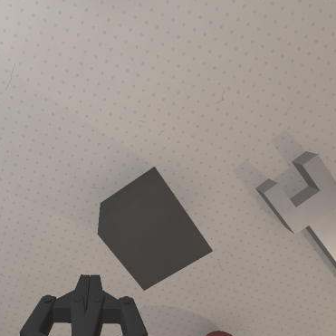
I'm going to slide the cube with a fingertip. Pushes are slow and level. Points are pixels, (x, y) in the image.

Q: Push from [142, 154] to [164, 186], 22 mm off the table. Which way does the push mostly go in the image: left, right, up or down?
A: down

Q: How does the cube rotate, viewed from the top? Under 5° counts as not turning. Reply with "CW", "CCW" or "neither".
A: CW
